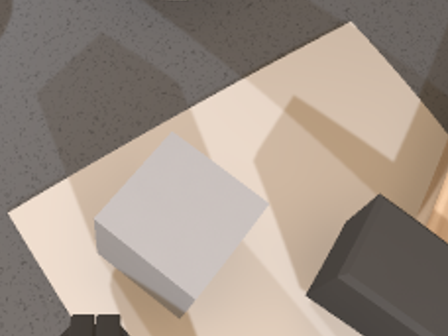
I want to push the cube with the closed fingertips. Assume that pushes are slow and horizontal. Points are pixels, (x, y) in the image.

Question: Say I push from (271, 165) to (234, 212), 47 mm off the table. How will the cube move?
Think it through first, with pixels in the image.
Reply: In the image, it goes mostly down.
The center of mass is at (176, 230). Projected to the push's height, it's at (182, 215).
The push's line passes right of the center of mass.
Pushing down, right of the center of mass, turns it clockwise.
Answer: It slides, and turns clockwise by about 20° (seen from above).
